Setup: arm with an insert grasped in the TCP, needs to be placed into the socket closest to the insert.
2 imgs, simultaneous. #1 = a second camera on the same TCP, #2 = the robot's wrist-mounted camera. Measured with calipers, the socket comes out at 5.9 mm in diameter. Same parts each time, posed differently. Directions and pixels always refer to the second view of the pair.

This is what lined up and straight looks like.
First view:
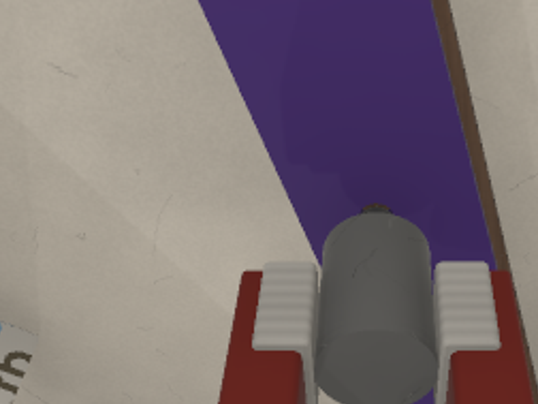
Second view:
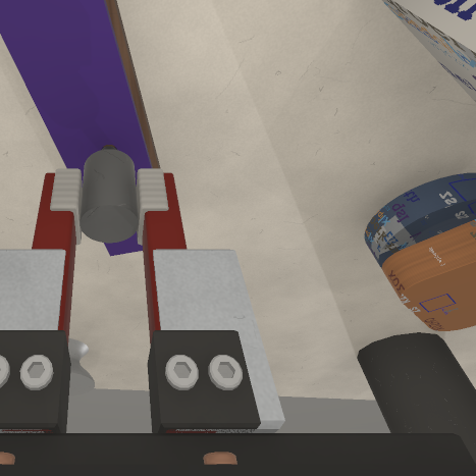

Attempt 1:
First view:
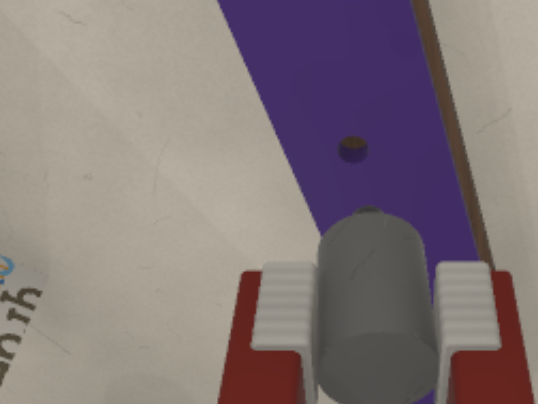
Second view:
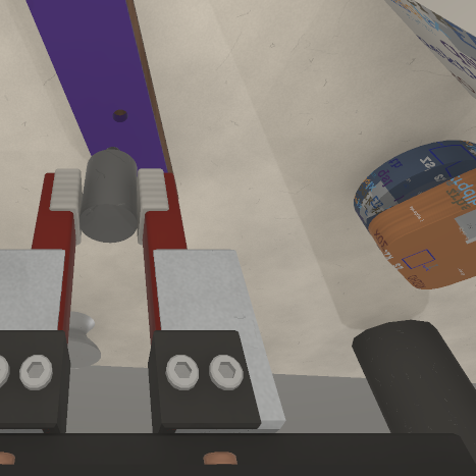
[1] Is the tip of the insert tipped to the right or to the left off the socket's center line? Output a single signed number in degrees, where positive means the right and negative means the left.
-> 2.8
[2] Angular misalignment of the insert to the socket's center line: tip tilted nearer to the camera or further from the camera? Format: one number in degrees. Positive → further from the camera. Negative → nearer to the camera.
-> 1.1
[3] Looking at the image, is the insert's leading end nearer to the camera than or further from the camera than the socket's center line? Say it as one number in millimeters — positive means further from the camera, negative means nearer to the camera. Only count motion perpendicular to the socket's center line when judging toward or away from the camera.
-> 0.8
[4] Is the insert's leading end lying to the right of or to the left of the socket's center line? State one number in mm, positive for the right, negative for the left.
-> -3.0
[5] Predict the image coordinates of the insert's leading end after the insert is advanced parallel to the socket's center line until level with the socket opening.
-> (112, 118)

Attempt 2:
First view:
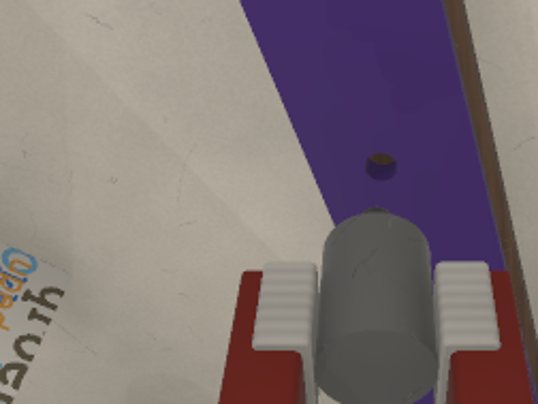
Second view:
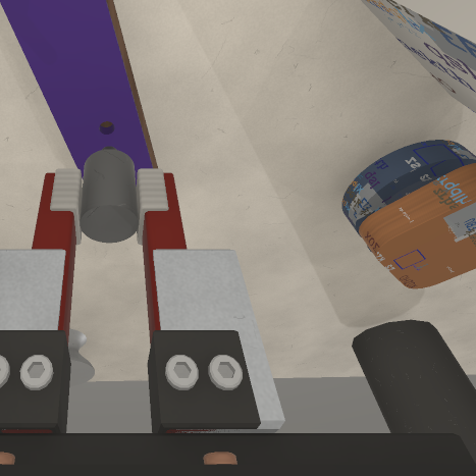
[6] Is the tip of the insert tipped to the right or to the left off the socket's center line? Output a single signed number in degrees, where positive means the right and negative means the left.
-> 3.6
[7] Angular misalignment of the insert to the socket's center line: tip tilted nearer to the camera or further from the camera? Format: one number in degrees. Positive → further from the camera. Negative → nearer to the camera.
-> -1.0
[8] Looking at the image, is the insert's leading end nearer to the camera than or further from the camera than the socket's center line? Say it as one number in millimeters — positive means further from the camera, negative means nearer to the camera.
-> 0.1
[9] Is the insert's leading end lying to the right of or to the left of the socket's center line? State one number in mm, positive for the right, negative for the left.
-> 0.0
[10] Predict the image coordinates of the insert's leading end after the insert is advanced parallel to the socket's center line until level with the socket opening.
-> (106, 128)
